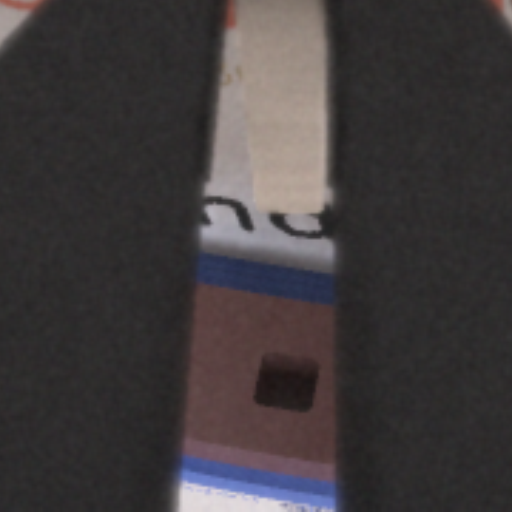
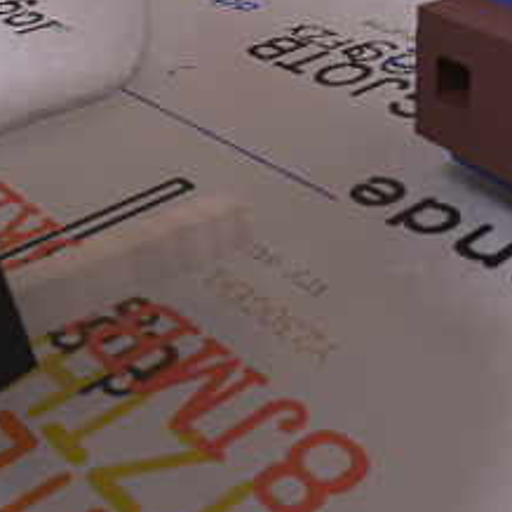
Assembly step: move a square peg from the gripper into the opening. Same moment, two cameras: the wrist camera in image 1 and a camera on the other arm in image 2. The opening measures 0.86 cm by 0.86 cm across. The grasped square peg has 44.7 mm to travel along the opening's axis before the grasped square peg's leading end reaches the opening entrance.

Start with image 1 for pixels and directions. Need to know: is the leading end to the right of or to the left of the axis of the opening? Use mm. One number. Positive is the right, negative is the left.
+2.3

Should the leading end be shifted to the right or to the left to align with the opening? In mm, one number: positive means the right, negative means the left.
-2.3

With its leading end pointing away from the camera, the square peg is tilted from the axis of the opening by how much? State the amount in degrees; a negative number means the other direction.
0

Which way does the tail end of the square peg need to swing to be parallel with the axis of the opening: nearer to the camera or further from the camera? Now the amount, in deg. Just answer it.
0 deg

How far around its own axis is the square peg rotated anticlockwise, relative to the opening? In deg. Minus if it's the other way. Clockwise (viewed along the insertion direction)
+9

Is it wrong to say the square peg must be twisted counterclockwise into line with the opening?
Yes

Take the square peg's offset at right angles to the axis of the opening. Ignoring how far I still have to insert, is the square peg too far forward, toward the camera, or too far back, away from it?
It's too far back.

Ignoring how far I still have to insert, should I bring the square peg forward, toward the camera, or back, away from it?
I should bring it forward.

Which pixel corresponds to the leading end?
(290, 184)

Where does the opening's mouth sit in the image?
(286, 382)

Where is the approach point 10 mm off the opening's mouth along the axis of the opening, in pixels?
(284, 361)

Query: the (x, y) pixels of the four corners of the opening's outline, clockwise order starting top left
(263, 350), (321, 360), (310, 413), (251, 403)

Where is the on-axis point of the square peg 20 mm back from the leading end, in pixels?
(285, 88)

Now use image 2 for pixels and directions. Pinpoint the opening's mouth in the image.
(452, 83)

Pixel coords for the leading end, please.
(238, 218)

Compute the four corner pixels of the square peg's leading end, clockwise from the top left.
(221, 190), (247, 202), (254, 248), (229, 234)

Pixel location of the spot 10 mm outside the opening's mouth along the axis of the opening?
(409, 98)

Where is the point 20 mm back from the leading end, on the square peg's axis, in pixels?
(117, 266)

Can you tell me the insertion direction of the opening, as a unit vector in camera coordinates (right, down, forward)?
[0.79, -0.30, 0.53]

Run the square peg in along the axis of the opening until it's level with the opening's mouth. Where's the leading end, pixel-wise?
(451, 134)

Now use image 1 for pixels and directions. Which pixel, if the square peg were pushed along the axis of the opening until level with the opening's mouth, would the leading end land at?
(297, 321)
